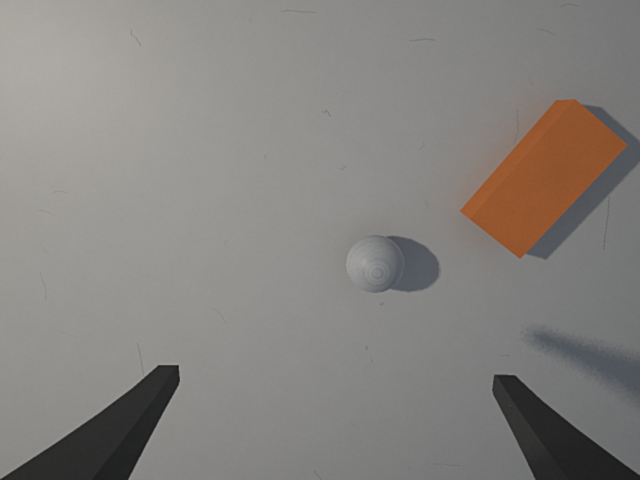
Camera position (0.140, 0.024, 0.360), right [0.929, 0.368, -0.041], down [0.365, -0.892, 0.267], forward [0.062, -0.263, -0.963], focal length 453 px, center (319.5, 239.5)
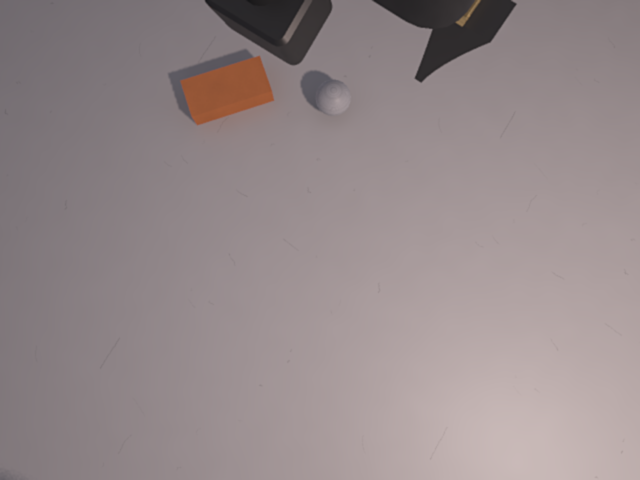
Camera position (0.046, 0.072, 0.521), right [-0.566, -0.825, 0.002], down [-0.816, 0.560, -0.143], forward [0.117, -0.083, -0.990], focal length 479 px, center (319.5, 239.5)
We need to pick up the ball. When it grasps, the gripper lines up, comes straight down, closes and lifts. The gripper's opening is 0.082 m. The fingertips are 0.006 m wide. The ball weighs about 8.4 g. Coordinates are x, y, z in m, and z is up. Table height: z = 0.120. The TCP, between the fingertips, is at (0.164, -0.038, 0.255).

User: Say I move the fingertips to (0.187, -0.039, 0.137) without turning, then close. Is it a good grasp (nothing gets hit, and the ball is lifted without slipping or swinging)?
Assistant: Yes.

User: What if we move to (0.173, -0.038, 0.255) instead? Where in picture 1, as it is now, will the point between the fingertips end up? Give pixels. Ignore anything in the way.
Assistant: (364, 388)

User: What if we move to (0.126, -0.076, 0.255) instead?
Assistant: (156, 443)

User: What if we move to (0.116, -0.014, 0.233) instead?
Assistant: (212, 210)

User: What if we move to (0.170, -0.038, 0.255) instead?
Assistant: (356, 386)

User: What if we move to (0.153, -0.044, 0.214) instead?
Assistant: (298, 314)

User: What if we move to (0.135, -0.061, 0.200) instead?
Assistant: (244, 321)
